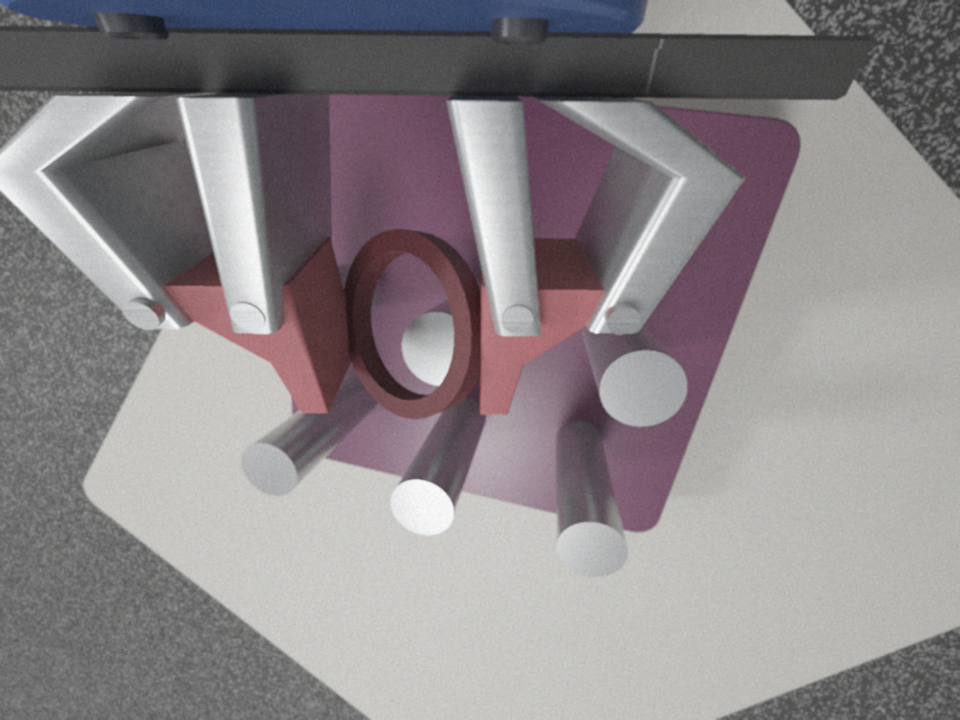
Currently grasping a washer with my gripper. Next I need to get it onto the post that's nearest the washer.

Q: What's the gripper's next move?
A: Tilt the washer's tail end 27 degrees right and 5 degrees down in the image, pivoting on its leading end. Shift the washer 10 mm down in the image. Then slide it straight on.
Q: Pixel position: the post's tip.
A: [438, 350]
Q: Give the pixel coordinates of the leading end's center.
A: [415, 325]
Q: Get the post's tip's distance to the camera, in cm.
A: 9.1 cm
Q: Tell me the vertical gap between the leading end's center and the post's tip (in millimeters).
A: 15 mm
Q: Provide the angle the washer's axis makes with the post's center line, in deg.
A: 28 degrees
